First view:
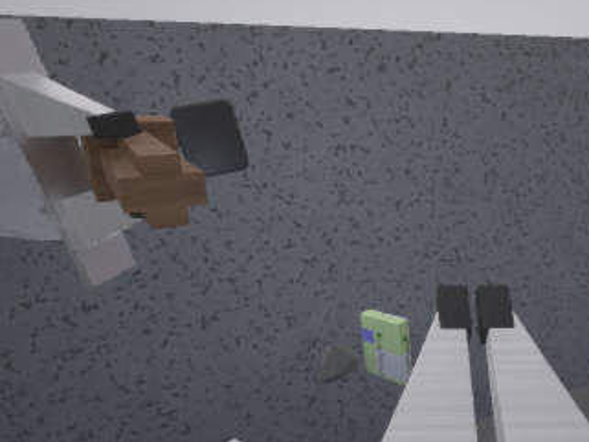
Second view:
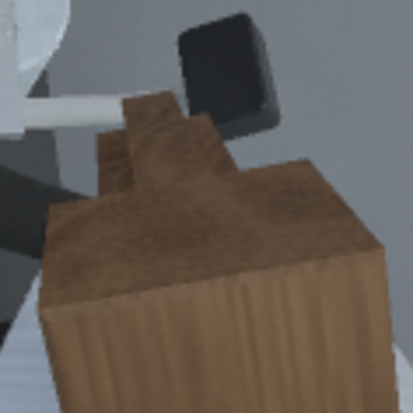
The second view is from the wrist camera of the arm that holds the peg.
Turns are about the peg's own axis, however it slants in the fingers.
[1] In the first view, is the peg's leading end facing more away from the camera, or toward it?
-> toward

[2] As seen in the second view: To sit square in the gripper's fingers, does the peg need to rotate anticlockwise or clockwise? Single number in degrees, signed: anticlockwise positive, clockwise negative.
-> -10
